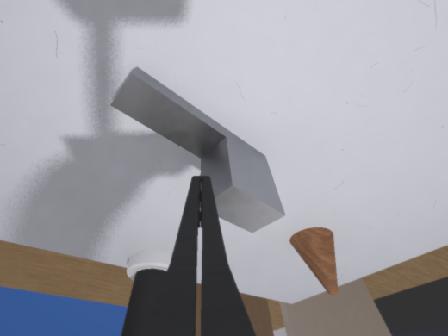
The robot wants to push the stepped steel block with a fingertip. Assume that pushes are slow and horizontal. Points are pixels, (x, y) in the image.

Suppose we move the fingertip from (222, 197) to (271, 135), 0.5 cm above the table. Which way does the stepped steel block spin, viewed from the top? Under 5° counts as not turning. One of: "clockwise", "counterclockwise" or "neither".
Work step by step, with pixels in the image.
In the image, it goes mostly up.
The center of mass is at (221, 162). Projected to the push's height, it's at (220, 146).
The push's line passes right of the center of mass.
Pushing up, right of the center of mass, turns it counterclockwise.
Answer: counterclockwise
